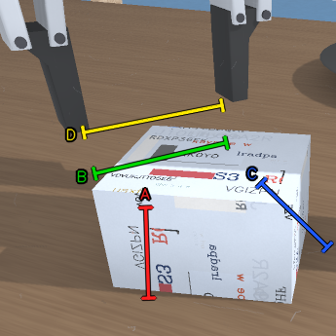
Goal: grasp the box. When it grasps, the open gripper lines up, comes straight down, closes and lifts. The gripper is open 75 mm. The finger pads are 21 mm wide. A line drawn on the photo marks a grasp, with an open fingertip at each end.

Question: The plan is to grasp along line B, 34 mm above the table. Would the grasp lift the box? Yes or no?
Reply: No
